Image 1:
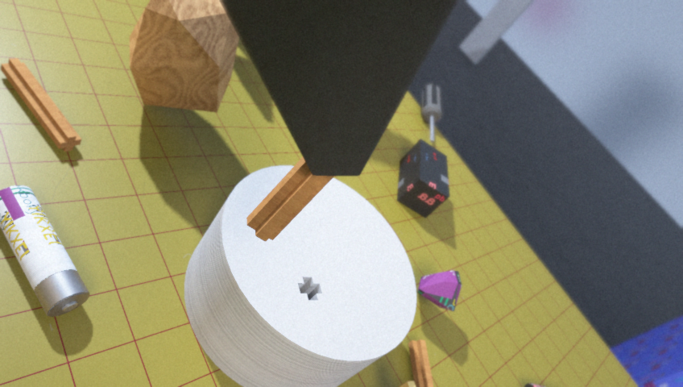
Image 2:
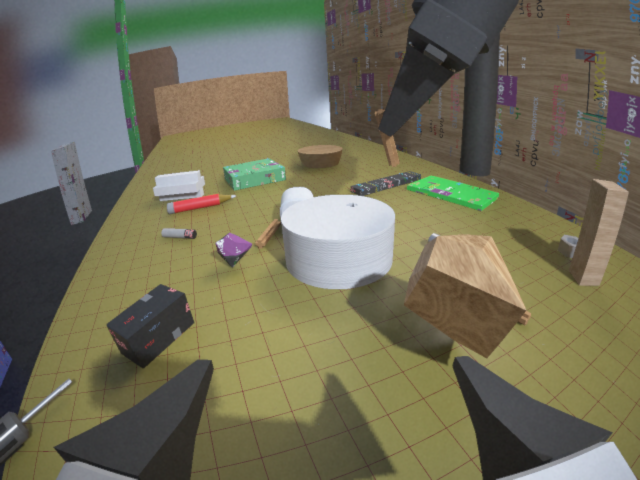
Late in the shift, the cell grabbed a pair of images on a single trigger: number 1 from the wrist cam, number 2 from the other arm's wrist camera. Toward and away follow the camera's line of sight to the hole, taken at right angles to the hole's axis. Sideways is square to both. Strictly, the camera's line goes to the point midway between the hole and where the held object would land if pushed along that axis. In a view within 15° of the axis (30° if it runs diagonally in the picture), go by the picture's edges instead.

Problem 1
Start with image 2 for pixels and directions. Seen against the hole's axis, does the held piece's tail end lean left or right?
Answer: left

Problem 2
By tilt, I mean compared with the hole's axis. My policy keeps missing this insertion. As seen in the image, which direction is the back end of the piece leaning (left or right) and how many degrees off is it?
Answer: Left, 14 degrees

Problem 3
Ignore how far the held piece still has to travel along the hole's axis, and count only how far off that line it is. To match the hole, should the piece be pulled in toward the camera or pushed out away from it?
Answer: Pulled in

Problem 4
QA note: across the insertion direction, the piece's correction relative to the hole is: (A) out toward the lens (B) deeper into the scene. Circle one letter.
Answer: A

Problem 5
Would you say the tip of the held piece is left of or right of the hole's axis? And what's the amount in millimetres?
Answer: 38.0 mm right

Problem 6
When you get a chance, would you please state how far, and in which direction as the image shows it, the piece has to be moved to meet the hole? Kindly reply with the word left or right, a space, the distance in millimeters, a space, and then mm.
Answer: left 38.0 mm

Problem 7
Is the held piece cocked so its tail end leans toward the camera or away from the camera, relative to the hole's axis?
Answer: toward

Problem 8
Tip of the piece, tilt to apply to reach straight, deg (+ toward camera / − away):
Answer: 16°

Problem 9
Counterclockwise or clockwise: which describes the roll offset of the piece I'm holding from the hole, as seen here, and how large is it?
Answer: Clockwise, 18°.

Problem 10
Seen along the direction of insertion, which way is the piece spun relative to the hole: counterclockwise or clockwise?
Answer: It's spun clockwise.
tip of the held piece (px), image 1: (259, 229)
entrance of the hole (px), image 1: (310, 288)
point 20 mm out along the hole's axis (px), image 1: (337, 261)
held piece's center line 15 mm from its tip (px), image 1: (292, 194)
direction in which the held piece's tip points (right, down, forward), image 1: [-0.68, 0.69, 0.25]
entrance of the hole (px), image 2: (351, 204)
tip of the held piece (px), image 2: (394, 164)
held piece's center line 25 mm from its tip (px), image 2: (387, 139)
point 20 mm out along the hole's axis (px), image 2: (351, 183)
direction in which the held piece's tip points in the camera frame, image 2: [0.34, 0.72, 0.61]
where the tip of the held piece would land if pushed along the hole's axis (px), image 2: (393, 201)
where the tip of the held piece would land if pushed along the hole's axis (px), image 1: (214, 289)
